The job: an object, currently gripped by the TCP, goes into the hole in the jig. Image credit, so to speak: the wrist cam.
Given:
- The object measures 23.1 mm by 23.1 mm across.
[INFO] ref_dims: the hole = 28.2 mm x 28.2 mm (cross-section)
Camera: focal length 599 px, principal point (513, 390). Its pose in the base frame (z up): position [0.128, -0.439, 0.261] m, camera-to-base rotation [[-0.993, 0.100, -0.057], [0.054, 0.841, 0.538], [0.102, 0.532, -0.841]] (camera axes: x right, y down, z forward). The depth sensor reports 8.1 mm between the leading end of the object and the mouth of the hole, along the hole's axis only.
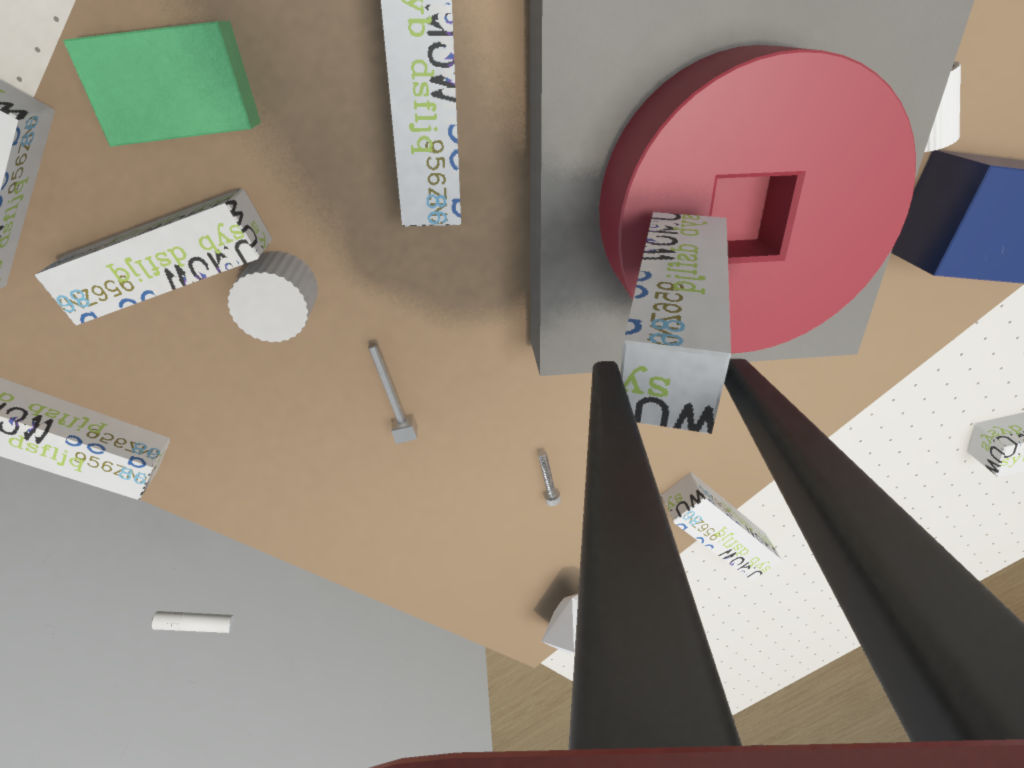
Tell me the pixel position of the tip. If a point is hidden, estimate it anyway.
(684, 247)

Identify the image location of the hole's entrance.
(751, 219)

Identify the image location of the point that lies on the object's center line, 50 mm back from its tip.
(676, 320)

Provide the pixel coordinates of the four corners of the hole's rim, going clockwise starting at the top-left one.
(719, 179), (800, 176), (781, 256), (706, 260)

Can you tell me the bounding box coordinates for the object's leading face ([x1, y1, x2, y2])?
[647, 213, 723, 279]

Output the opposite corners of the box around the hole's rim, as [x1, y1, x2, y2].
[706, 176, 800, 260]

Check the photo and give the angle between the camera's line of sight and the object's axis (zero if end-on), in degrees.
23°

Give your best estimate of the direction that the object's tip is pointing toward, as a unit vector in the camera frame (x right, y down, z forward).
[0.26, -0.58, 0.77]

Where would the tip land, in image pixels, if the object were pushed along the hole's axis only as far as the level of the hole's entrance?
(676, 239)

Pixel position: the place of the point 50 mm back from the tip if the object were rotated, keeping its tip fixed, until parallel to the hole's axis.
(747, 309)

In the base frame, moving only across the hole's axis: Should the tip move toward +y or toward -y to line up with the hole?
-y

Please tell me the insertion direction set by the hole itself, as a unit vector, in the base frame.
[0.00, 0.00, -1.00]

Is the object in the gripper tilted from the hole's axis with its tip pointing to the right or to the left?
right

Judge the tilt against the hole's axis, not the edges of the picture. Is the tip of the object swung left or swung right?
It's swung right.

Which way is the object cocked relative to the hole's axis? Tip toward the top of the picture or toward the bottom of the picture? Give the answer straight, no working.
up

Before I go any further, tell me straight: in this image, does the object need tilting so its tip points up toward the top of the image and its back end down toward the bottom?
No

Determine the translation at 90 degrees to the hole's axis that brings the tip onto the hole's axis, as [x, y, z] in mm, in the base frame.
[-26.5, -4.8, 0.0]

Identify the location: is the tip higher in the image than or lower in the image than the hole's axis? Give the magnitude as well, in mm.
lower, 6.3 mm

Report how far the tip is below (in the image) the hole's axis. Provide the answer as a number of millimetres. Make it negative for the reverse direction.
6.3
